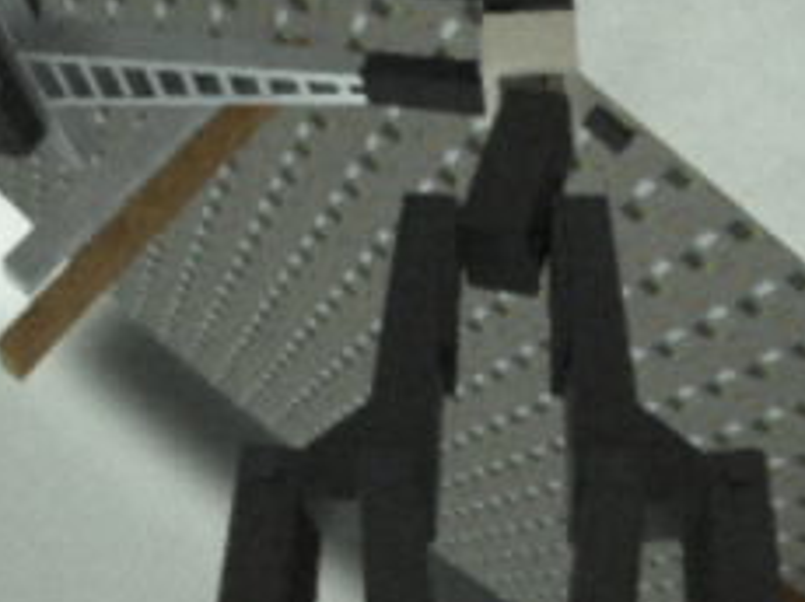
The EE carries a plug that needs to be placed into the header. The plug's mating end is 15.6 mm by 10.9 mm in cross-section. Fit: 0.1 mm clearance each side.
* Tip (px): (541, 120)
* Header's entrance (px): (533, 107)
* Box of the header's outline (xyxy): [496, 72, 567, 139]
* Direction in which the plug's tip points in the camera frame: [0.27, -0.73, 0.63]
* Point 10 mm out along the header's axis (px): (534, 152)
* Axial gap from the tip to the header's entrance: 2.2 mm
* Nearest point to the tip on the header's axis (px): (533, 116)
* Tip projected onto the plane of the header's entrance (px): (540, 111)
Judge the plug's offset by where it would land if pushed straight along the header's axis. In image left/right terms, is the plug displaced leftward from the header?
No
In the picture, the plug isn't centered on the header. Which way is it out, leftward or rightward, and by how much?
Rightward, 1.3 mm
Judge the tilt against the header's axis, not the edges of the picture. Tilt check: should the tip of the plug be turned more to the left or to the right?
left
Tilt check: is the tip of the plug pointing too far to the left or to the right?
right
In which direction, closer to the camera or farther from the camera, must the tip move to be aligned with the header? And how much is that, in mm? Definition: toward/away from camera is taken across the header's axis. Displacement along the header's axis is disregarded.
1.0 mm closer
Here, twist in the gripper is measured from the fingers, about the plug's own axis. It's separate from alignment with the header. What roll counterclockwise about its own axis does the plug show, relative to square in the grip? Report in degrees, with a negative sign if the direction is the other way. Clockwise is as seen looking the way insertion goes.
8
